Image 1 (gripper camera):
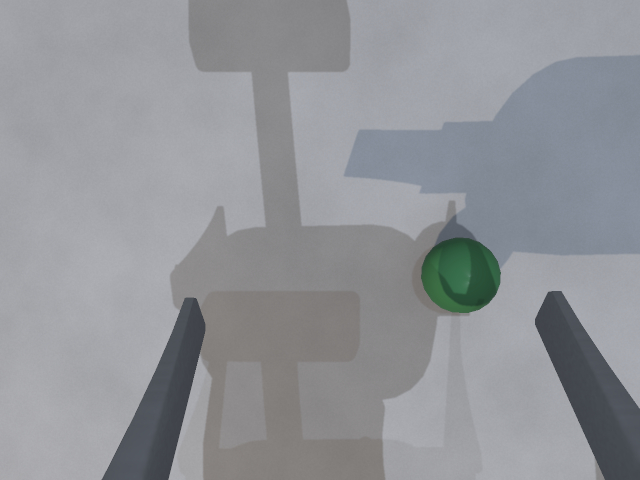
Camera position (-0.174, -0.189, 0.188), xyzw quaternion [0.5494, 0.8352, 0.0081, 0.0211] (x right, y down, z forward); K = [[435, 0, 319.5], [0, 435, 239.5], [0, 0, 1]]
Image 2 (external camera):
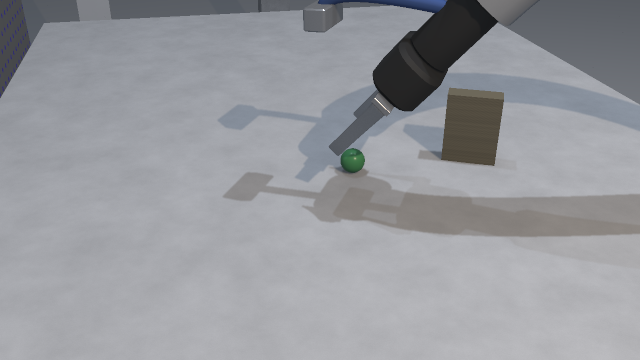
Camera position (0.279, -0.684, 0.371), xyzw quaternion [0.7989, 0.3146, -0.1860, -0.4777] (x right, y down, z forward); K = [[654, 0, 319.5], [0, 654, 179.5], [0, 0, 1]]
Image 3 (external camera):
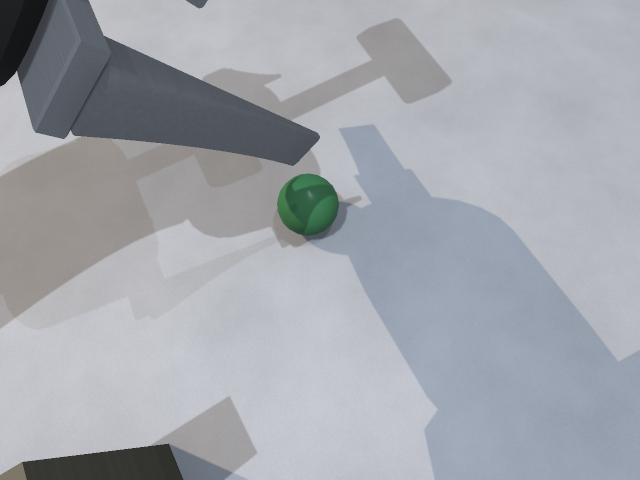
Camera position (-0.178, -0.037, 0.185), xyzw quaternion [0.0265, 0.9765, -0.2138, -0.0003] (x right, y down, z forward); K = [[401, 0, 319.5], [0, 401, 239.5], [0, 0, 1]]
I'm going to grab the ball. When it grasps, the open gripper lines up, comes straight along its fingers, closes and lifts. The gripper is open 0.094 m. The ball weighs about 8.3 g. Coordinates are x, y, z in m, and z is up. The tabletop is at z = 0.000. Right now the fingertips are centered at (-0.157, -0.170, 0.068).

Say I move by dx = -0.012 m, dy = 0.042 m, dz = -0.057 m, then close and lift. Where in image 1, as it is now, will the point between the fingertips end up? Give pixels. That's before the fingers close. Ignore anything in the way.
(465, 296)

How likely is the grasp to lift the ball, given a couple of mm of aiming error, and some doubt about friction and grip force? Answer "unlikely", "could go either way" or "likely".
likely
